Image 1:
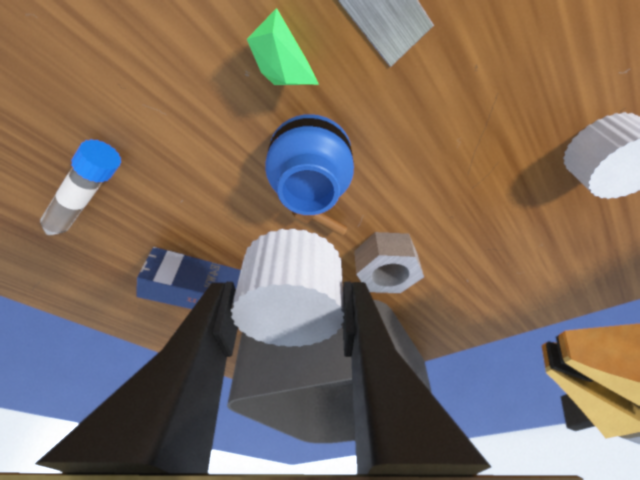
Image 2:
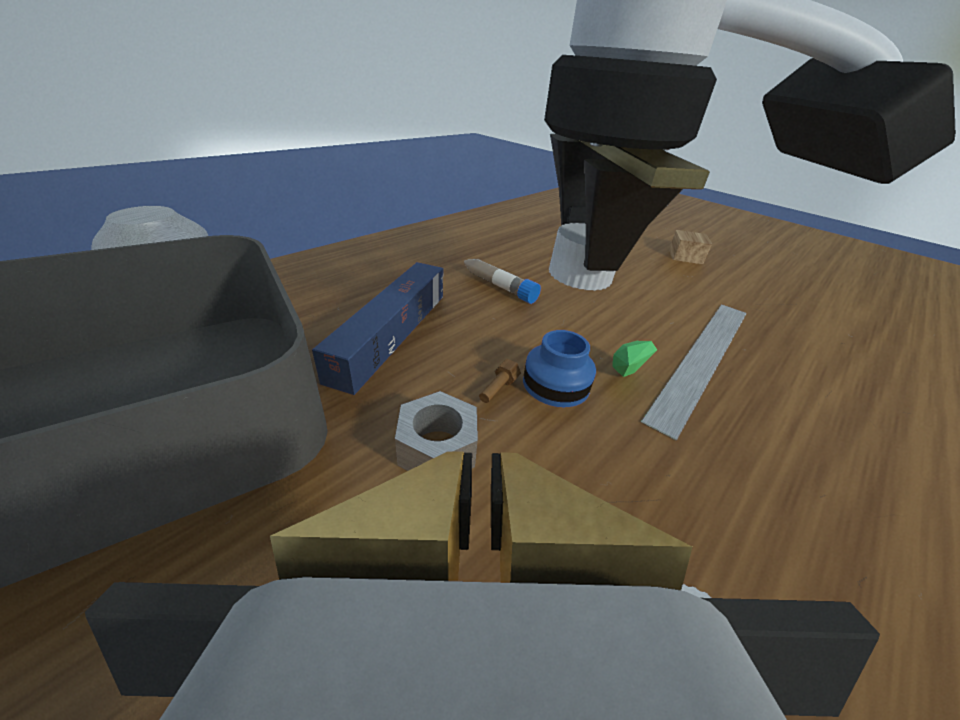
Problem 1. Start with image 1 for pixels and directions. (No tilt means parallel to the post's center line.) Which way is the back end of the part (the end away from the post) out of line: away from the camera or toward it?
Toward it
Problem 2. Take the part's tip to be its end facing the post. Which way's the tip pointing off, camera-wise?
Away from the camera.
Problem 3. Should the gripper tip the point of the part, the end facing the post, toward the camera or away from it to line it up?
Toward the camera
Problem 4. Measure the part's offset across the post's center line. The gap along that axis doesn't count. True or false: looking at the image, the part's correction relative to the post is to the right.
True
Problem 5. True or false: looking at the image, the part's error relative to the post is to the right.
False
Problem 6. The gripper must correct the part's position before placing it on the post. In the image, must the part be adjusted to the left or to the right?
To the right
